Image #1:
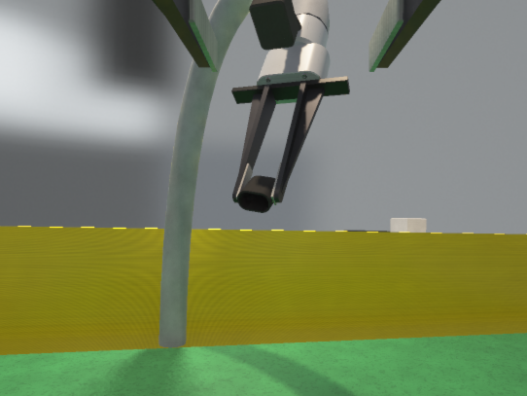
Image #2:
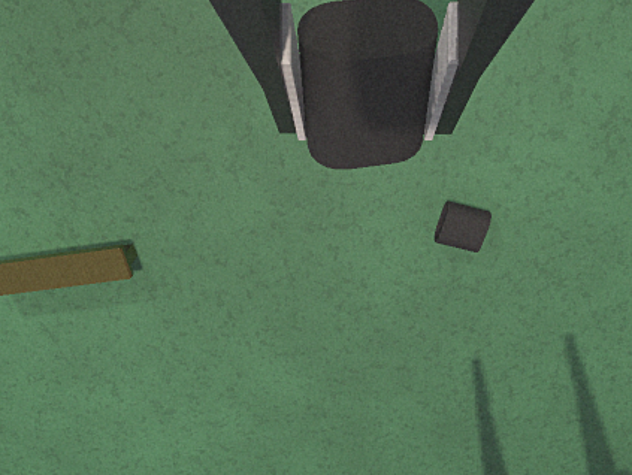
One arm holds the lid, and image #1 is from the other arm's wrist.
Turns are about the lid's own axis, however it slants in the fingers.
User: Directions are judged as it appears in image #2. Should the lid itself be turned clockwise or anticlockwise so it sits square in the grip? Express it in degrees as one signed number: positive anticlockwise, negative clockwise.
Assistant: -9.8
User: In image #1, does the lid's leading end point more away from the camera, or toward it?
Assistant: toward
